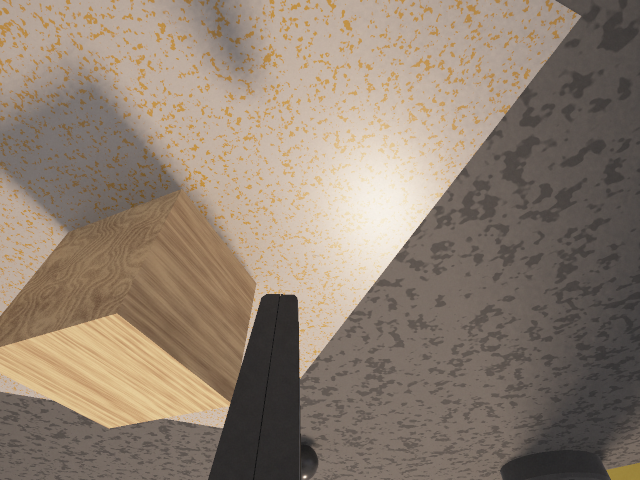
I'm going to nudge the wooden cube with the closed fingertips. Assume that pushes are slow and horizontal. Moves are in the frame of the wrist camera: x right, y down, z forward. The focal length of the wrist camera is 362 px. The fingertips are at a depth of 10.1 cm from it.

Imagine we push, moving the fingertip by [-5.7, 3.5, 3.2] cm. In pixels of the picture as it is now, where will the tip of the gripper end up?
[134, 381]

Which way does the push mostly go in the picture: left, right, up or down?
left

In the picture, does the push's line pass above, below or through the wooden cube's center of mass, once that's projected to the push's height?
Below it

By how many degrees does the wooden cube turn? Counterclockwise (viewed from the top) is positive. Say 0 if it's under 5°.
-23

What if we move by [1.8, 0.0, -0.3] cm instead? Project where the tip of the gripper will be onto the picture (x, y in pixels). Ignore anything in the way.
[347, 303]

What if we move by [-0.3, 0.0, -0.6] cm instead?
[267, 304]
